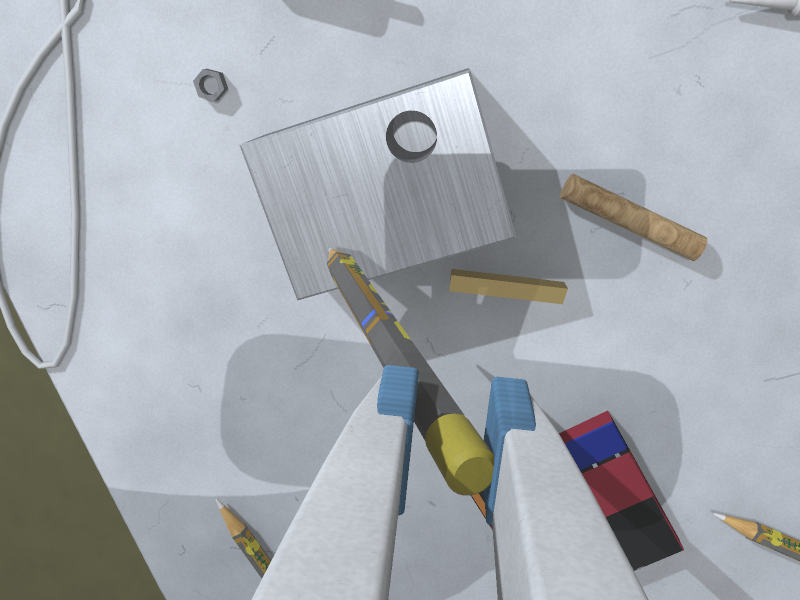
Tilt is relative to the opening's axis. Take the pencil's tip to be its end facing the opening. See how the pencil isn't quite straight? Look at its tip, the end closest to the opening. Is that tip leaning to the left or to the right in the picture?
Left
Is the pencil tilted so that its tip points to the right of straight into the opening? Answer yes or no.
no
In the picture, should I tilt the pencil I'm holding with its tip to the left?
No
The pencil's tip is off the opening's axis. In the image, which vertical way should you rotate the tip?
Down
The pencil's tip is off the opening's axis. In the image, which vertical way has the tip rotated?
Up
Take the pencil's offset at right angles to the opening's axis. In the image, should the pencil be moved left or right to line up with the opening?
Right
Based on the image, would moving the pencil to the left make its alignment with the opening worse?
Yes
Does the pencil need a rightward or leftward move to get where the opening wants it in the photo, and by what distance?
Rightward, 23.7 mm
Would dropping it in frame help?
No
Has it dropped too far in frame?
Yes
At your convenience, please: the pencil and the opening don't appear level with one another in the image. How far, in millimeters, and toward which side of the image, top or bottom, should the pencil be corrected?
Toward the top, 32.1 mm
